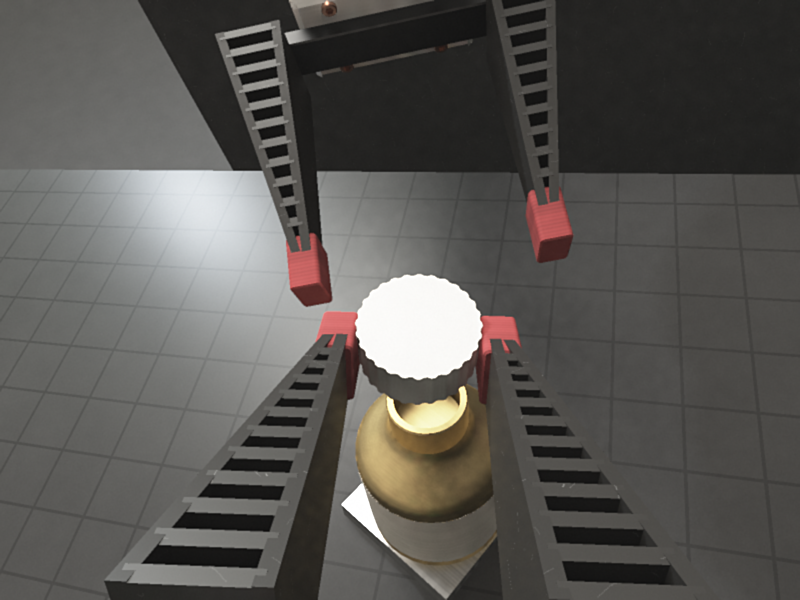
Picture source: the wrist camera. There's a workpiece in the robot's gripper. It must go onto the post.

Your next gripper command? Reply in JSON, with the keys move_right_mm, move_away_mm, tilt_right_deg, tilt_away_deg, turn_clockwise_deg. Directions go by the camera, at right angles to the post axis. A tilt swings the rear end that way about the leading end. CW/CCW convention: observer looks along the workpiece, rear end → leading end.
{"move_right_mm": 0.9, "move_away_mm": 4.9, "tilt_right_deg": -4, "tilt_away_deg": 5, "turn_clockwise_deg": 0}
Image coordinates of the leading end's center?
(418, 351)
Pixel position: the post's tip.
(426, 398)
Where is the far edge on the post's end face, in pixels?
(422, 365)
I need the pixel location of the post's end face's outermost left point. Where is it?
(387, 402)
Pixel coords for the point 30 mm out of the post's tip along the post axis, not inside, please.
(419, 335)
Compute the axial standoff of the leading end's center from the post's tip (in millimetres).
29.5 mm
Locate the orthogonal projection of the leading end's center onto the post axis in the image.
(419, 336)
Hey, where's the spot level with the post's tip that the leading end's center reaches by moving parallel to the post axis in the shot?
(425, 412)
